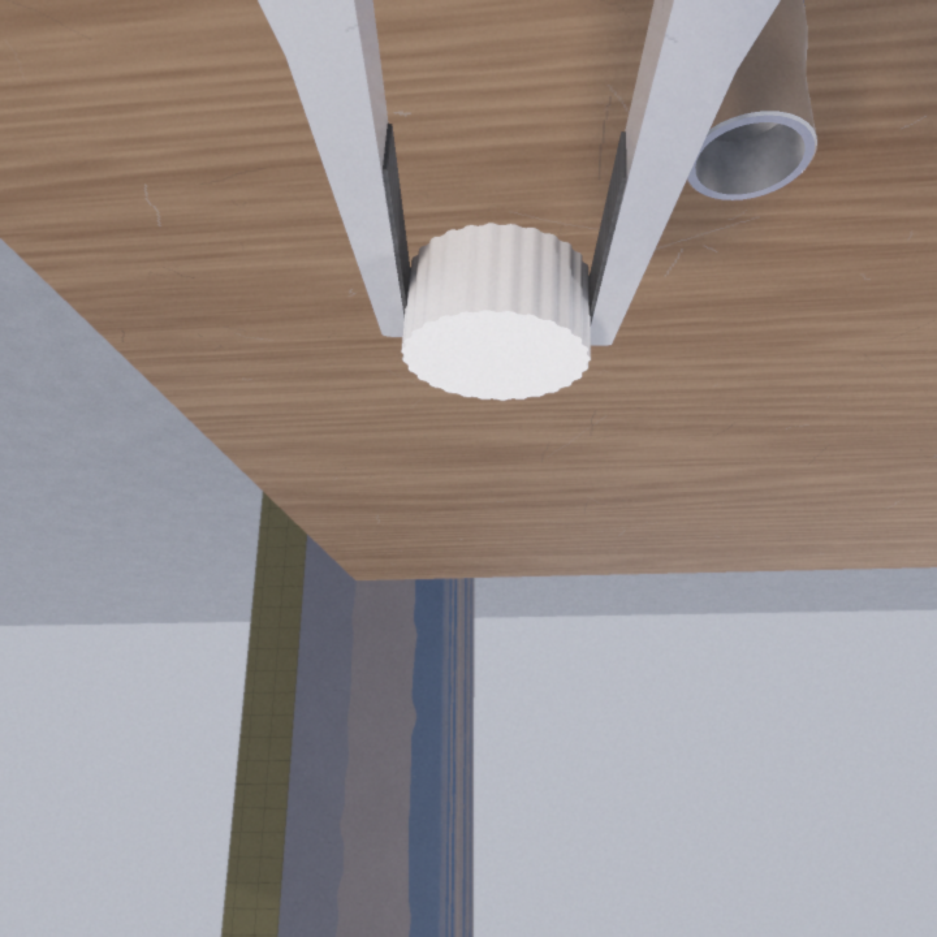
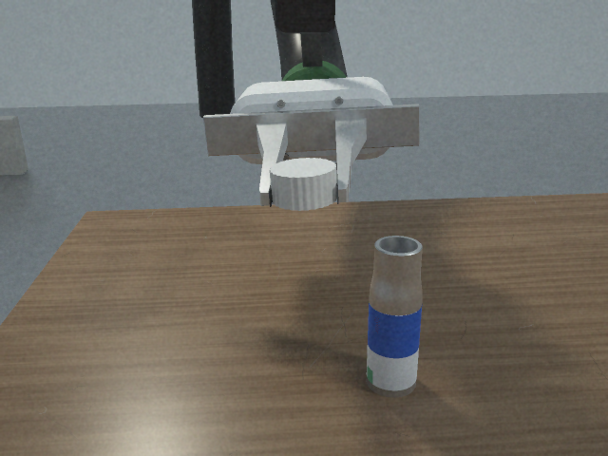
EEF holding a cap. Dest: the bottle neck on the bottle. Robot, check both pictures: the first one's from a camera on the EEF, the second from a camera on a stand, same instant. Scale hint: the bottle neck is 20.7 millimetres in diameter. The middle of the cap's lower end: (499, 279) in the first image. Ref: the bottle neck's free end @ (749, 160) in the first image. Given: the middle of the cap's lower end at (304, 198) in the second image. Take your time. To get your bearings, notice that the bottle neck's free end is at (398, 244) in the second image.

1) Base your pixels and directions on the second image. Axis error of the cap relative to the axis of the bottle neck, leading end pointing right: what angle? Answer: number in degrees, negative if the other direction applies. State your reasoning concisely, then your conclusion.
Leading end at (304, 198)
10 mm back along its center line: (303, 176)
If it were straight, that would be at (304, 176)
The difference has a component of 1.1 px left
At about 2.38 px/mm, that's 1.1 / 2.38 = 0.5 mm
Its rear end leans asin(0.5 / 10) = 3° that way, so its leading end points right
Final answer: 3

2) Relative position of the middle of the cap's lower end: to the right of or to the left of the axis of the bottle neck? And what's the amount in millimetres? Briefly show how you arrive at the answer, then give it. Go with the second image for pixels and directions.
Leading end at (304, 198), bottle neck at (398, 244)
Gap along the axis ≈ 21.7 mm
Pushed straight on, it lands at (305, 245)
Its miss has a component of 92.9 px left
Scale that way ≈ 2.29 px/mm
Offset = 92.9 / 2.29 = 40.6 mm
Final answer: 40.6 mm left
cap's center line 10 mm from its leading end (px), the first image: (496, 336)
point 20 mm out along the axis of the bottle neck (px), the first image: (763, 265)
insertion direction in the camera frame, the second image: [0.01, 0.92, 0.39]
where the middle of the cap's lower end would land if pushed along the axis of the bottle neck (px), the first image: (498, 165)

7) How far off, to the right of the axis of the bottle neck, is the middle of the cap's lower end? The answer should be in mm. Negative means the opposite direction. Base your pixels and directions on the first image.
-40.0
